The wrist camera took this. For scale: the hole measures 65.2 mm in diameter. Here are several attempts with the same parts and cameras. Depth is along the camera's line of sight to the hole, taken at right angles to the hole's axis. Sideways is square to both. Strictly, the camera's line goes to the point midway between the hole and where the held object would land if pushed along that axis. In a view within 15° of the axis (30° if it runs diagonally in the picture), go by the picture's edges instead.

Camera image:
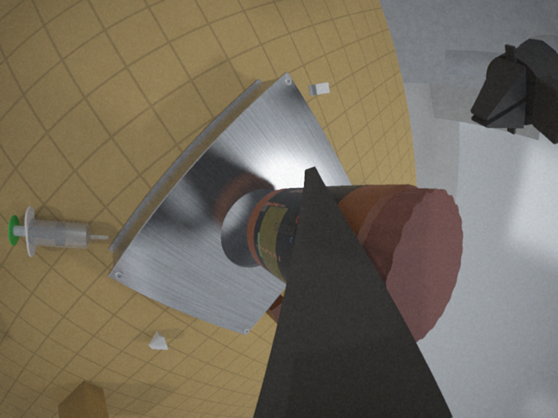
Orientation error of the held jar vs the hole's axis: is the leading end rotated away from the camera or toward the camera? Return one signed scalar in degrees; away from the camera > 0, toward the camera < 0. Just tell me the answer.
17
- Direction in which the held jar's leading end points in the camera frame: [-0.44, -0.06, 0.90]
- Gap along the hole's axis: 21.7 mm

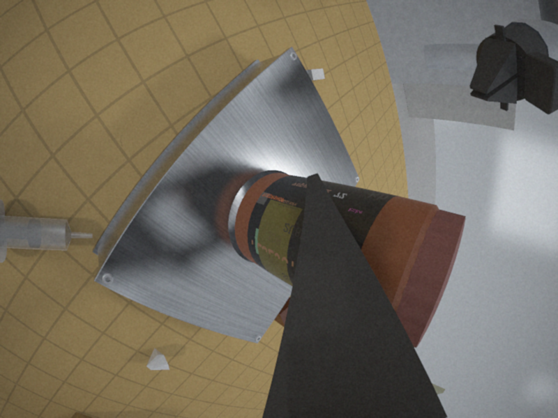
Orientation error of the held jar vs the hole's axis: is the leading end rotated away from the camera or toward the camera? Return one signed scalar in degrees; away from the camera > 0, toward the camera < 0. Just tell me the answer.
0
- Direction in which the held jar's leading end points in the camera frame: [-0.67, -0.23, 0.71]
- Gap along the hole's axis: 2.7 mm

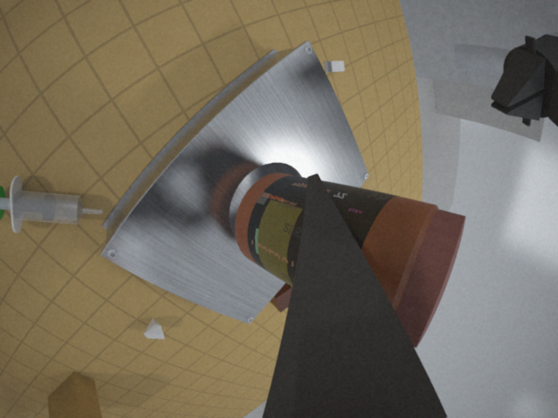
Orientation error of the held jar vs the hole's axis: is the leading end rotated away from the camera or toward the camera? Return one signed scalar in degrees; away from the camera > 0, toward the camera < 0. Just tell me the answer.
-1
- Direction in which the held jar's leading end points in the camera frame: [-0.67, -0.23, 0.71]
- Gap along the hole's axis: 8.8 mm
